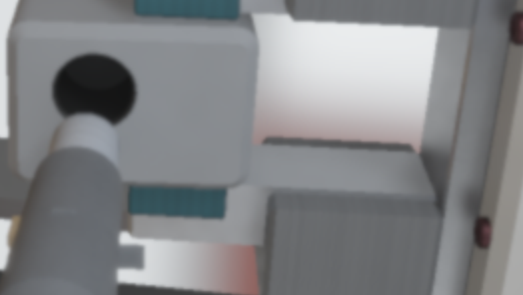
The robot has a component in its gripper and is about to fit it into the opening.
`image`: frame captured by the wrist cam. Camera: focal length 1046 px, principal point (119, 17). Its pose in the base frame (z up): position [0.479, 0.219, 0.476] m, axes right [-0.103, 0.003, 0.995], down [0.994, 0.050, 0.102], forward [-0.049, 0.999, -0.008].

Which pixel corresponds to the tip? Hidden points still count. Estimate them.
(85, 143)
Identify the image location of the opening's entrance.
(94, 92)
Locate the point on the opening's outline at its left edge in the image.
(55, 88)
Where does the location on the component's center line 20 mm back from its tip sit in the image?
(73, 212)
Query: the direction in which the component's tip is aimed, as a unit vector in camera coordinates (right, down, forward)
[0.05, -0.34, 0.94]
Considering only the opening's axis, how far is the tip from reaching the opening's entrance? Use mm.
2.9 mm
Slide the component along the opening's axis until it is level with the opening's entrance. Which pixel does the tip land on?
(86, 134)
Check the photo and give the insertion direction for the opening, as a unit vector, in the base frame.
[-0.42, 0.91, -0.02]
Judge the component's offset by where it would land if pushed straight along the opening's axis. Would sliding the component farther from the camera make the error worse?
Yes
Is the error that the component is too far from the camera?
Yes
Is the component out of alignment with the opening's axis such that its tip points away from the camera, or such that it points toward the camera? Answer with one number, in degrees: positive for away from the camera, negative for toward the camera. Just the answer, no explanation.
2
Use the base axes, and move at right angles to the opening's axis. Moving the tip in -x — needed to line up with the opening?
Yes
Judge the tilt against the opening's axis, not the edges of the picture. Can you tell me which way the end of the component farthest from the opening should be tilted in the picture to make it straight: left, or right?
Right
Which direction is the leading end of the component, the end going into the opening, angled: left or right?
right
